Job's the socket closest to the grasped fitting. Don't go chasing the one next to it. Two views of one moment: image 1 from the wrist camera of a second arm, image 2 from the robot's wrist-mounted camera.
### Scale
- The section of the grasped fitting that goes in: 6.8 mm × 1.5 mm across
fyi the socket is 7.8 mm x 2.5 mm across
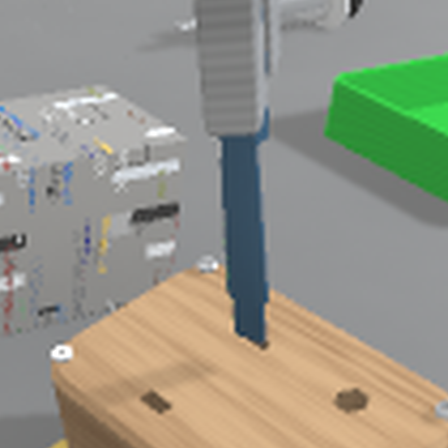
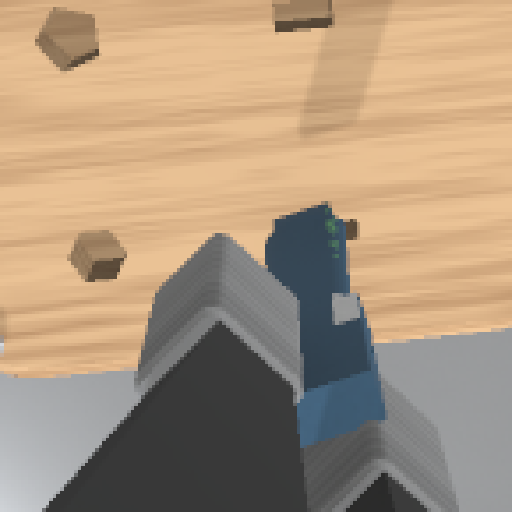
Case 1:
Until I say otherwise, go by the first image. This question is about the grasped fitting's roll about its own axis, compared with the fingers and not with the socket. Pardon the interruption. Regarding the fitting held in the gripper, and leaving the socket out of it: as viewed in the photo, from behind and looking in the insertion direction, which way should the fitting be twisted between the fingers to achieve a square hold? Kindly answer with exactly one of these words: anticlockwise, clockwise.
anticlockwise
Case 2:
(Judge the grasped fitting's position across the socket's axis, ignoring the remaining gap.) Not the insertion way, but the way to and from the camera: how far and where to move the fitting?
3.9 mm farther from the camera
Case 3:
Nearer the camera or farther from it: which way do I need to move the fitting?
Farther from it.
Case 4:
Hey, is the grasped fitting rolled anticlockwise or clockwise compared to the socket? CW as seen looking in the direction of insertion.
Anticlockwise
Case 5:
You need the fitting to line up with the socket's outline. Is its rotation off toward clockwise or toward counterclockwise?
It's off toward counterclockwise.
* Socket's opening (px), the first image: (255, 339)
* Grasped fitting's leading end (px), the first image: (250, 337)
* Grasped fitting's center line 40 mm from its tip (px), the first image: (239, 164)
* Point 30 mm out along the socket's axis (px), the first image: (247, 216)
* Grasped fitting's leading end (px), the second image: (303, 216)
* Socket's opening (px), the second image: (325, 232)
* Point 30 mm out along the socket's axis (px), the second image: (334, 301)
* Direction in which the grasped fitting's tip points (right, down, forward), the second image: [-0.03, -0.20, 0.98]
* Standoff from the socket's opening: 3.8 mm
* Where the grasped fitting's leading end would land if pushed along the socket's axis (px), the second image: (302, 208)
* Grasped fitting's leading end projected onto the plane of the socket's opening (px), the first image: (251, 351)
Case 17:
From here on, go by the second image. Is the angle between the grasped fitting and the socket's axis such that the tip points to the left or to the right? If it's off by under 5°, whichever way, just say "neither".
neither
